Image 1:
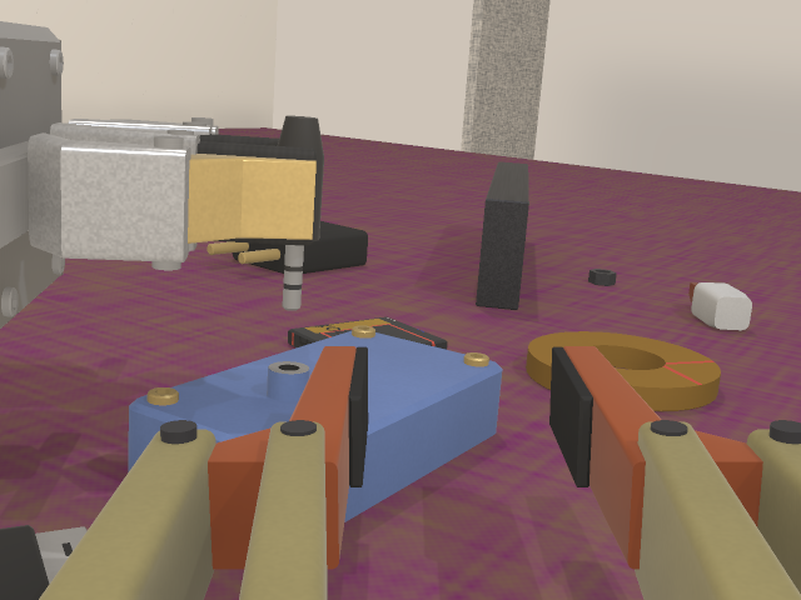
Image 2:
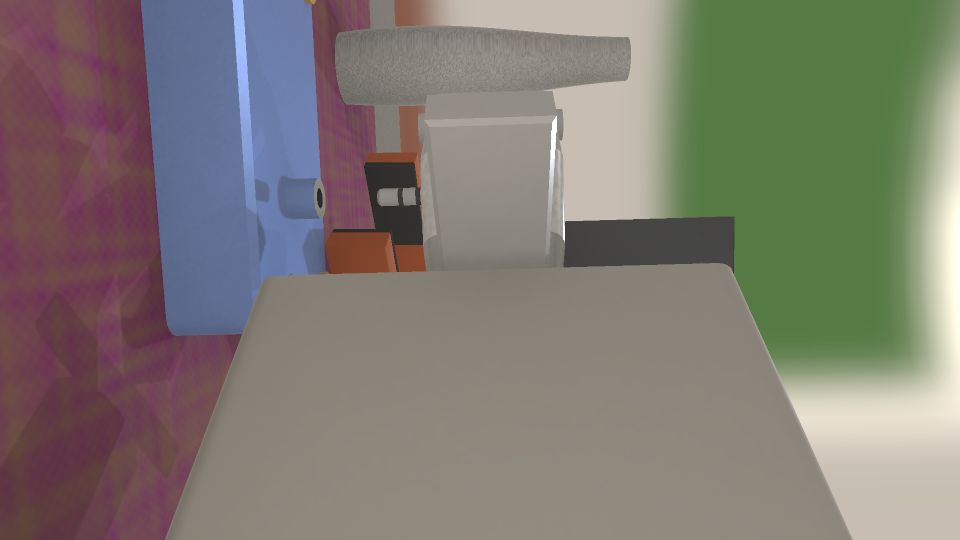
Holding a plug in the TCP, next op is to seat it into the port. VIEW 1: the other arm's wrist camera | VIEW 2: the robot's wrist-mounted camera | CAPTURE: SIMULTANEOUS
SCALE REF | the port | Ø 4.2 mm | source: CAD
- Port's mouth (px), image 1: (288, 367)
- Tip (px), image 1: (291, 309)
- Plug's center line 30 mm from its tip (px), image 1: (299, 152)
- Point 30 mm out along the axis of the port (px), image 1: (296, 215)
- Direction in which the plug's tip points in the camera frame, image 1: [-0.08, 0.97, 0.23]
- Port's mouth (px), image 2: (319, 198)
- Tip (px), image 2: (378, 197)
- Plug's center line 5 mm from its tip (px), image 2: (403, 196)
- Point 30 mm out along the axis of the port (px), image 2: (467, 193)
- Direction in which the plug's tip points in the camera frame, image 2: [-1.00, 0.03, 0.01]
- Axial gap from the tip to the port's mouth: 12 mm
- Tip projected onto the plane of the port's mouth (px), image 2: (319, 199)
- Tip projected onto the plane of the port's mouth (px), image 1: (288, 368)
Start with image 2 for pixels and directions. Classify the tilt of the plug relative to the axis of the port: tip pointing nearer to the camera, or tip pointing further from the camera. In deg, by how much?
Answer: 0°
